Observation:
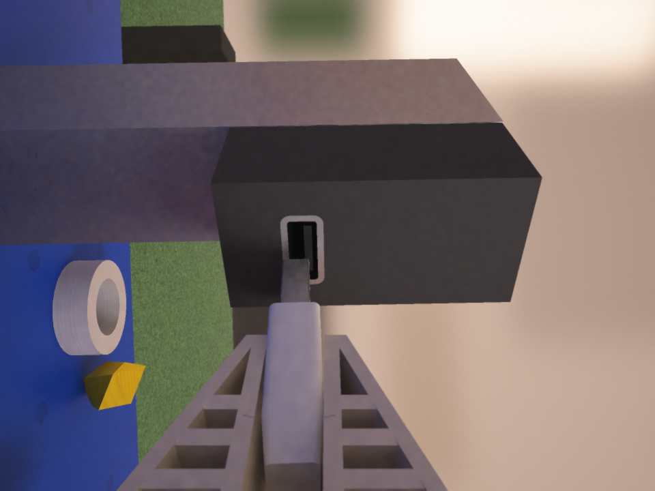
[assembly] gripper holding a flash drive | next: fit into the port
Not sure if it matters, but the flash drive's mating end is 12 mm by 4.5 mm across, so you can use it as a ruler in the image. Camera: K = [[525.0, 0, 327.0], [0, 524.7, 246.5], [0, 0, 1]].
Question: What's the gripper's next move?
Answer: Move the flash drive 1 mm right and 5 mm closer to the camera. Then guide it straight in.
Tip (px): [296, 285]
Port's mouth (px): [303, 251]
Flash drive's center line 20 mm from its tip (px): [295, 377]
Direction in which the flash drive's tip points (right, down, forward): [-0.04, -0.60, 0.80]
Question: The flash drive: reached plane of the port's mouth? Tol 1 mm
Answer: No
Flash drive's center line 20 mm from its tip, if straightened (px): [292, 375]
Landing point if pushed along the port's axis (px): [297, 274]
